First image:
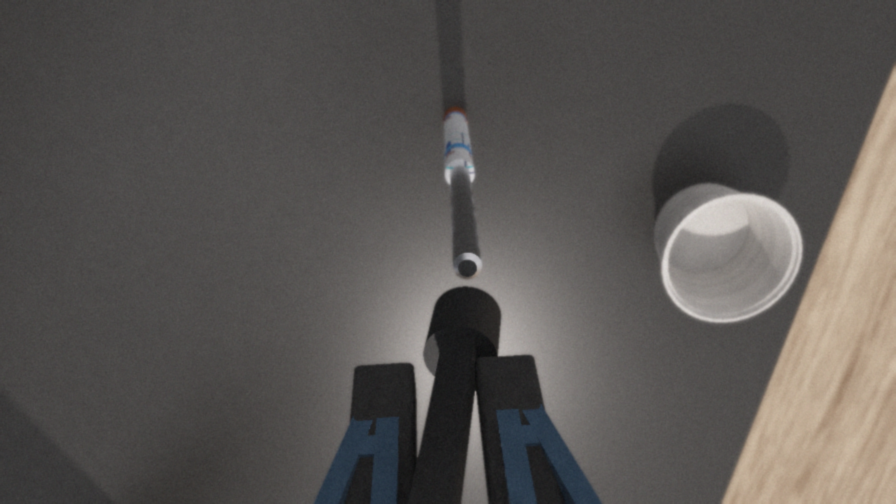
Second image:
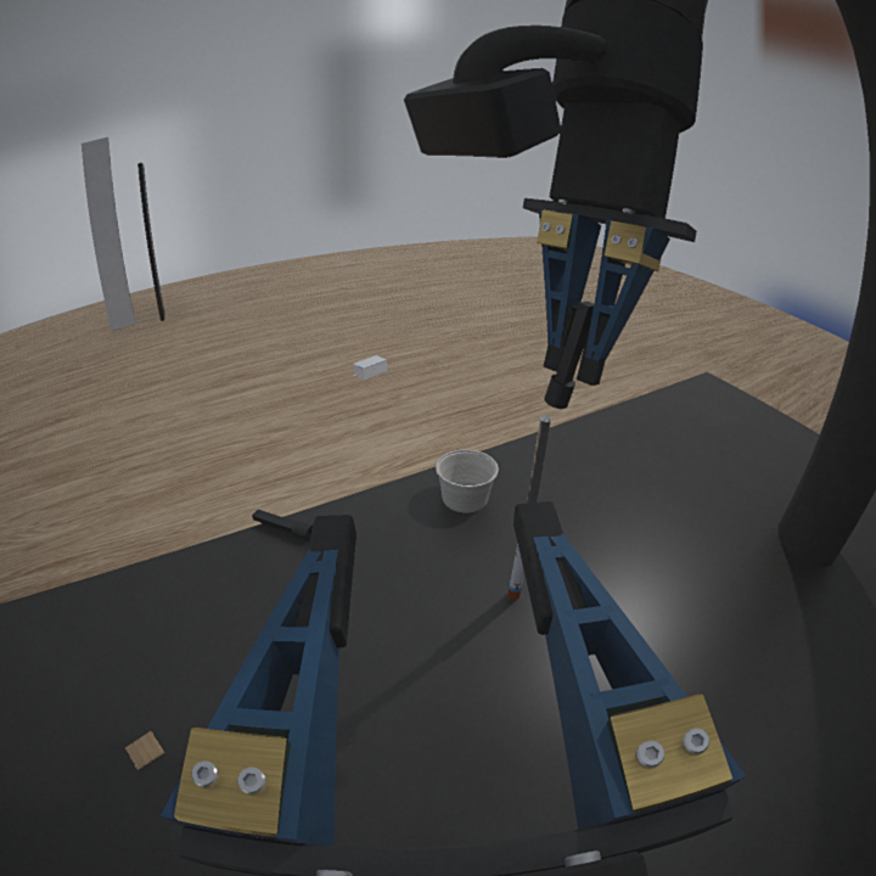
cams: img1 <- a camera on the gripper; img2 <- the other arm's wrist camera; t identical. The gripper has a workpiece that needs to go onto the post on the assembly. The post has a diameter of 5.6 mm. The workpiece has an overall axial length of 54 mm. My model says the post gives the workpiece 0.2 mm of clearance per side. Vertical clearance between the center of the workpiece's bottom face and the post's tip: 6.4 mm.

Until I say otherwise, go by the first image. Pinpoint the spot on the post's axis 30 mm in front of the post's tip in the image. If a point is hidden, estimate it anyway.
(474, 346)
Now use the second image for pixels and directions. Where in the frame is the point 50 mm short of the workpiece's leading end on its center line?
(585, 312)
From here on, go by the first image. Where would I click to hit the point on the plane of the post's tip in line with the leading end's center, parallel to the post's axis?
(466, 299)
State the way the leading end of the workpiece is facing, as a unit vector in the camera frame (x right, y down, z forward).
[0.11, -0.47, 0.87]
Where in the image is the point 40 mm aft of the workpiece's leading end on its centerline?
(441, 474)
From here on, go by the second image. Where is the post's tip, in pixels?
(545, 417)
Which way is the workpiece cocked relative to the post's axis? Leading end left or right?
Left
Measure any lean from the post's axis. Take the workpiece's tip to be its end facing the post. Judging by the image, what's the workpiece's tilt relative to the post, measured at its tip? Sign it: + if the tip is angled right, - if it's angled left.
-9°
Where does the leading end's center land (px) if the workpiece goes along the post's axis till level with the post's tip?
(554, 413)
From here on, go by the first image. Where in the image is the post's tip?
(467, 268)
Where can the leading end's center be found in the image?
(467, 314)
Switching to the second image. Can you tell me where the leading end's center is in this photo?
(555, 402)
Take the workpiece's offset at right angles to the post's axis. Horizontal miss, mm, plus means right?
4.0 mm
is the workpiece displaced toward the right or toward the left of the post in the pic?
toward the right
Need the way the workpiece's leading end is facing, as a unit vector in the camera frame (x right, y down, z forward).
[-0.18, 0.81, 0.56]
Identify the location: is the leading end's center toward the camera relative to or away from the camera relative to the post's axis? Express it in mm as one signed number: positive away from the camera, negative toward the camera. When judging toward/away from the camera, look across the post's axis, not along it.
5.5
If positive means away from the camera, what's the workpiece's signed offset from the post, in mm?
+5.5 mm
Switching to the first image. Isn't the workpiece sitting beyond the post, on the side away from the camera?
Yes
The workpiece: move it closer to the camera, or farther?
Closer
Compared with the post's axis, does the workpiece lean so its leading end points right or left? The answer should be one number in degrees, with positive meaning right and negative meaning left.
7
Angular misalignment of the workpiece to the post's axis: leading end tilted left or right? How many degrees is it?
Right, 7 deg
